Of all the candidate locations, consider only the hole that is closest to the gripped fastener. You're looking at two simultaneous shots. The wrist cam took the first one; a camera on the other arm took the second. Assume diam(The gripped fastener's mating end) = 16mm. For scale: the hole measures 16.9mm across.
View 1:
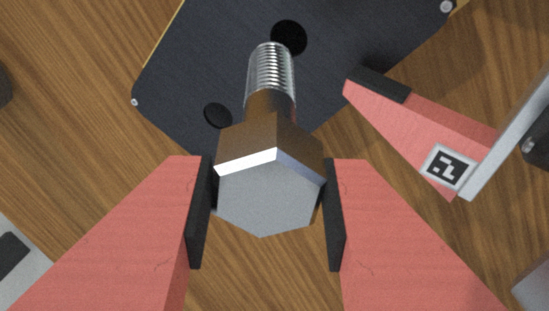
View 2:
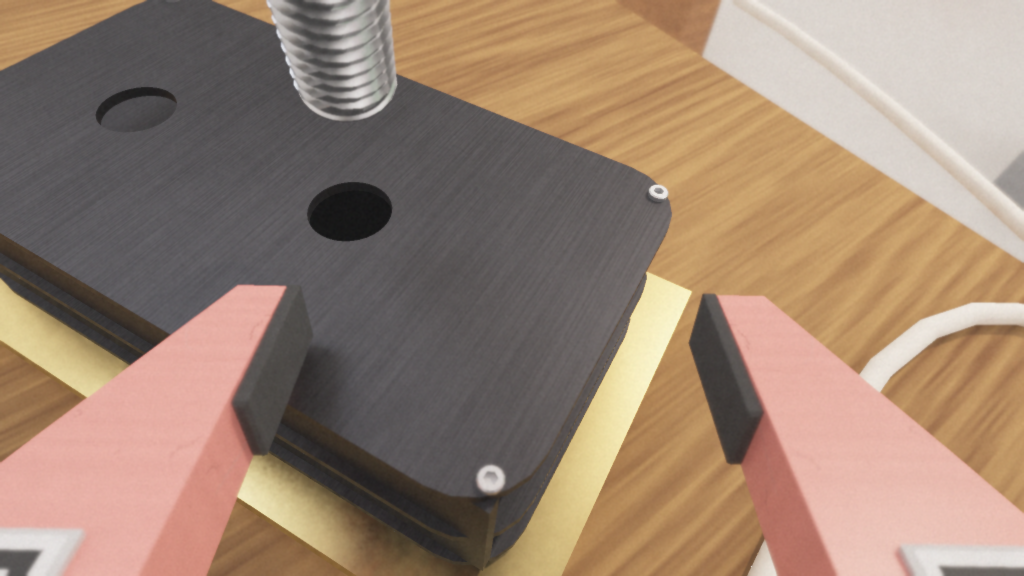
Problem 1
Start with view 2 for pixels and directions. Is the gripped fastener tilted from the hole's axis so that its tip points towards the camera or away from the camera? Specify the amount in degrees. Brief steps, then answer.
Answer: If it were straight, the gripped fastener would be seen about 57° from end-on
It's seen about 39° from end-on
Its rear end leans 57 - 39 = 18° towards the camera, so its tip points away from the camera
So: 18° away
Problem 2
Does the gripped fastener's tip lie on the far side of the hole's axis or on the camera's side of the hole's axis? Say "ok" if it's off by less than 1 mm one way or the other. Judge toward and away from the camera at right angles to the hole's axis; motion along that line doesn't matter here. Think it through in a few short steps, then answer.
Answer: View 2: tip at [347, 83], hole at [350, 210]
View 1: tip at [271, 61], hole at [288, 38]
Let g be the gap along the axis, d the offset away from view 2's camera, and s the offset to the right in view 2
s ≈ 3.7 mm
In view 2 it looks 19.9 mm out along the axis: 0.72 g + 0.7 d - 0.01 s = 19.9
In view 1 it looks -0.2 mm across the axis (right is positive): -0.77 d - 0.64 s = -0.2
Solving: g = 30.4 mm, d = -2.8 mm
So: Camera's side
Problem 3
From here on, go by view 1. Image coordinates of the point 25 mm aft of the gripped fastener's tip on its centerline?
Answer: [270, 96]
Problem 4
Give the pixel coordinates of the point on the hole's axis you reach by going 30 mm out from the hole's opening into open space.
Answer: [265, 69]
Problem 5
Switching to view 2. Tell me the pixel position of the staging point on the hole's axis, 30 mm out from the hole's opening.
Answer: [322, 79]
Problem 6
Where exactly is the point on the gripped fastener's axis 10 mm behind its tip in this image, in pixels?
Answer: [337, 38]
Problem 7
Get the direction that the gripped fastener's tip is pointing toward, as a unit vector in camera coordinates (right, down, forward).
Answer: [-0.12, 0.34, 0.93]
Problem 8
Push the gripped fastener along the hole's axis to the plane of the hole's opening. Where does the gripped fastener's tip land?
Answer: [370, 217]
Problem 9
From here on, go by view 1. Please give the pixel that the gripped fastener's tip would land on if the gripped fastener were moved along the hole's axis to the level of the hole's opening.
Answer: [293, 30]
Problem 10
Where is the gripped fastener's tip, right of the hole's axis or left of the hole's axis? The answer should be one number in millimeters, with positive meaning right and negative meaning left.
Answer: 2.3
